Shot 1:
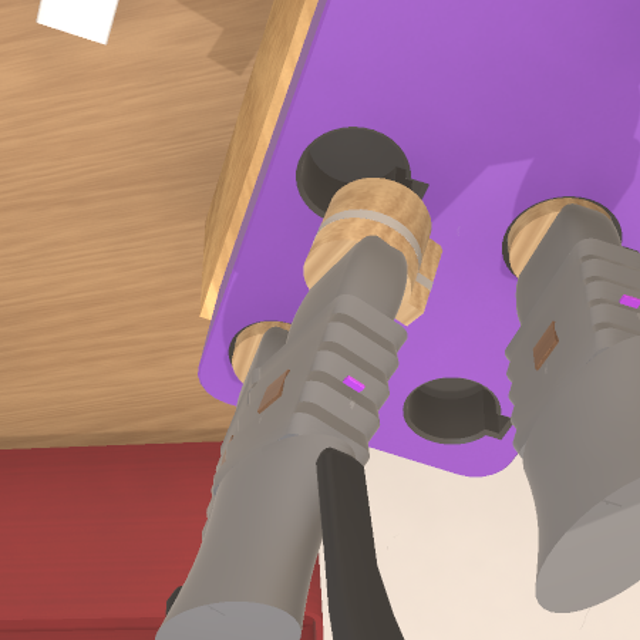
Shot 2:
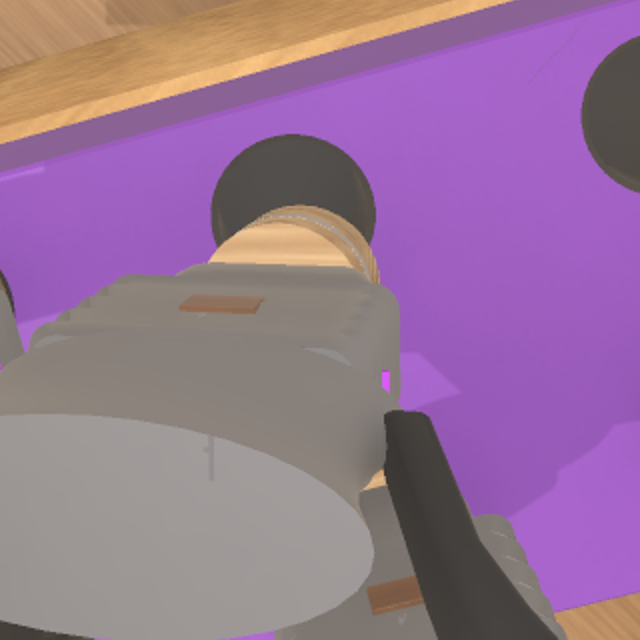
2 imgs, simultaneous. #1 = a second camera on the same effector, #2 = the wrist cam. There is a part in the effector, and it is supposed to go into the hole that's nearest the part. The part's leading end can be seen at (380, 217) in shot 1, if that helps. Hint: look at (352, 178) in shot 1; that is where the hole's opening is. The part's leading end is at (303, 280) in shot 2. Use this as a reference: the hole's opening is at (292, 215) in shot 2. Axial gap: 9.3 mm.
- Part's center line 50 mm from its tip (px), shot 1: (307, 410)
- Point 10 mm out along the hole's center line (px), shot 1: (349, 204)
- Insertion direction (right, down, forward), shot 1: [0.18, -0.66, 0.73]
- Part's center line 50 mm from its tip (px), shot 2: (224, 371)
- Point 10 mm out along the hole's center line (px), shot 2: (297, 232)
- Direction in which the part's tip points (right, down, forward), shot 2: [0.28, 0.00, 0.96]
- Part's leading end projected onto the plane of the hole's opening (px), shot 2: (299, 262)
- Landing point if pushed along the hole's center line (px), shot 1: (382, 192)
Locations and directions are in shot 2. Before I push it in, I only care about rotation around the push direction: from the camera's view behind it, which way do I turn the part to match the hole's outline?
Counterclockwise
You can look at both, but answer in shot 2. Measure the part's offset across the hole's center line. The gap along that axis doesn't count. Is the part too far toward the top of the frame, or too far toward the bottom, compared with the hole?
Too far toward the bottom
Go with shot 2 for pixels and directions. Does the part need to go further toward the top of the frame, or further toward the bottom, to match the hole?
Further toward the top
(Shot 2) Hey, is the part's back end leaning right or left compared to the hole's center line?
Left
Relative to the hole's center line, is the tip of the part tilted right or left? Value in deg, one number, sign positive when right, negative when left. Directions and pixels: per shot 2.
13
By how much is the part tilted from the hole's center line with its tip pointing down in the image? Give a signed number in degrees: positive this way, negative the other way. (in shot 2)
5
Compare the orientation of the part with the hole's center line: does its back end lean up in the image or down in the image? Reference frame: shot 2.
Up
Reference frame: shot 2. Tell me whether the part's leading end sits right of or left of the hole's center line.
Right
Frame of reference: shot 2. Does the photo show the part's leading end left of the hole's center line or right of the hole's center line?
Right
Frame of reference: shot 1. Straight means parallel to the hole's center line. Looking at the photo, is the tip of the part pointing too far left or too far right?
It's pointing too far right.
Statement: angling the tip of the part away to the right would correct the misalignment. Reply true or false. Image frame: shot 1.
false
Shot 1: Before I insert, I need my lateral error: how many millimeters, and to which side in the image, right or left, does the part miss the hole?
6.2 mm, right
